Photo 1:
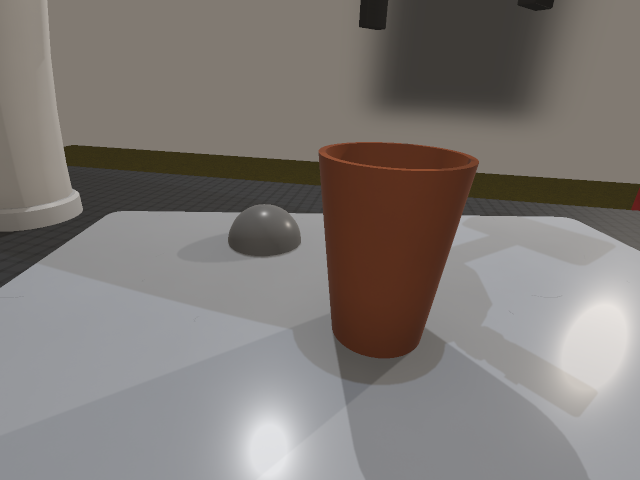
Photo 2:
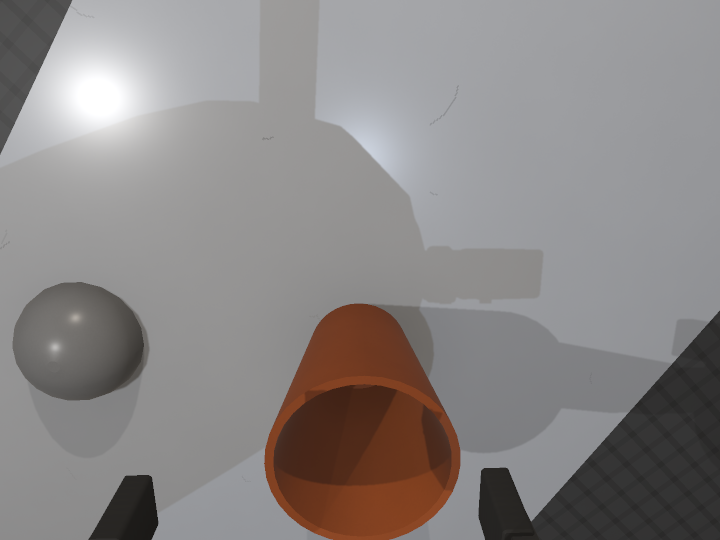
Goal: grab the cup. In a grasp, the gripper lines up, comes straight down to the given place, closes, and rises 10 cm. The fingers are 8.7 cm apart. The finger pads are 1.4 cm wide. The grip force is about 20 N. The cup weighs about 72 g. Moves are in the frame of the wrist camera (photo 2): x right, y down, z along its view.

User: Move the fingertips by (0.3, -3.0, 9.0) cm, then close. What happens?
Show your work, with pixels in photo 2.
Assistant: Open fingertips: (236, 345) and (442, 342)
Their height above the table: 7.2 cm
Way in: clear.
The fingers overlap it by 3.2 cm from their tips.
They meet a corner or a slope.
That's too steep for friction to hold.
Answer: It slips out as the fingers close.

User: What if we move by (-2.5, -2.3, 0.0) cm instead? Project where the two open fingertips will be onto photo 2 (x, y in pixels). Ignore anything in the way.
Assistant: (62, 413) and (386, 407)

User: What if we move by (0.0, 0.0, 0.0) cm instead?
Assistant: (155, 500) and (478, 493)
